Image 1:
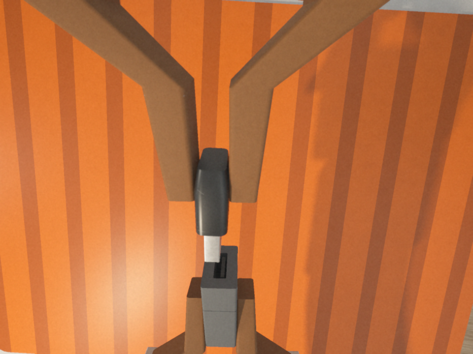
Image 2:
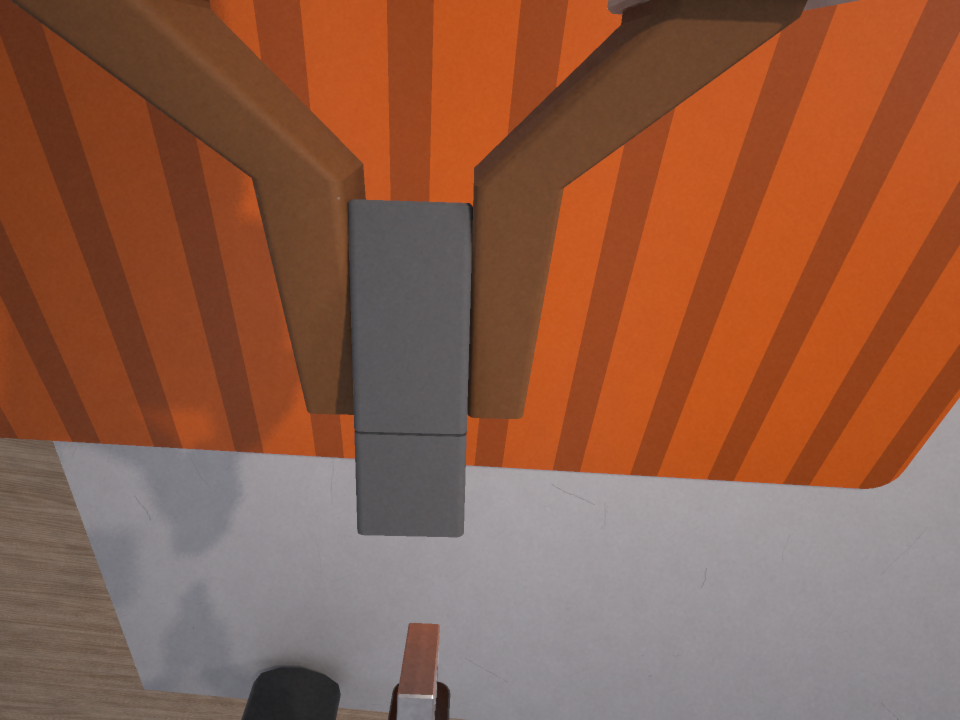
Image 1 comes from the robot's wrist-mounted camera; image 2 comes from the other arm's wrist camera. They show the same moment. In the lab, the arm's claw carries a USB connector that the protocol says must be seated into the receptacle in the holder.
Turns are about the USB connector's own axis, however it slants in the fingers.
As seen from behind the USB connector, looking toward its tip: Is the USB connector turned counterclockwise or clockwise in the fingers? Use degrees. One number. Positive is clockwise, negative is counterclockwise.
0
